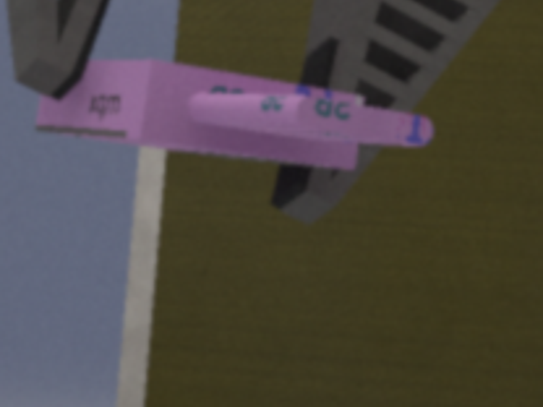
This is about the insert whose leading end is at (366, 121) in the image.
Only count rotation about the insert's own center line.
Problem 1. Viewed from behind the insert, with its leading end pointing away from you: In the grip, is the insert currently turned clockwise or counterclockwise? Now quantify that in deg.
18° clockwise
